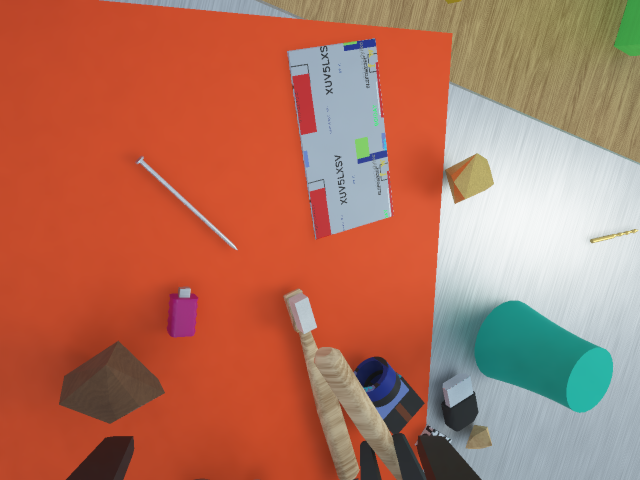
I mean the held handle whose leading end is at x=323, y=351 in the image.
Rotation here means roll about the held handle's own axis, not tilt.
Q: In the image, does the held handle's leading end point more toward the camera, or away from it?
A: toward

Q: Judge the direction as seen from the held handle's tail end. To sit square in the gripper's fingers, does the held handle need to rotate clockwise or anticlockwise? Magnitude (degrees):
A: clockwise, 19 degrees

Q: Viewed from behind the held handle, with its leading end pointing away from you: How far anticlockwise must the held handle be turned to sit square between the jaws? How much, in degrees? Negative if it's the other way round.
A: -19
